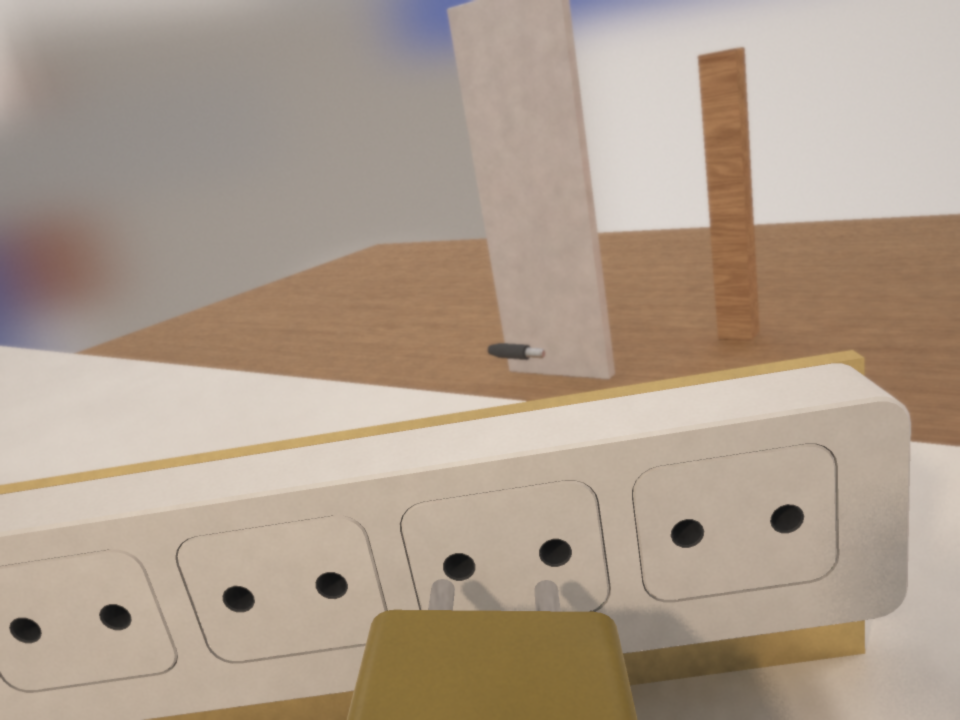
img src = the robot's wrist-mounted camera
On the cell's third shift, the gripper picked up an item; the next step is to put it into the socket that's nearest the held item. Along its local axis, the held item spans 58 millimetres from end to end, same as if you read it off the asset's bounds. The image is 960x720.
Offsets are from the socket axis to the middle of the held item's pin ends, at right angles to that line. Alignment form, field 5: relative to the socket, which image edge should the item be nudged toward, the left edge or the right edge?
Right edge

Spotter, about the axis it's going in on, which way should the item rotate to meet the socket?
Counterclockwise

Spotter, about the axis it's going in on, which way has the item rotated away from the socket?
Clockwise

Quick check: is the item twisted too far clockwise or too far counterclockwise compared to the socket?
clockwise
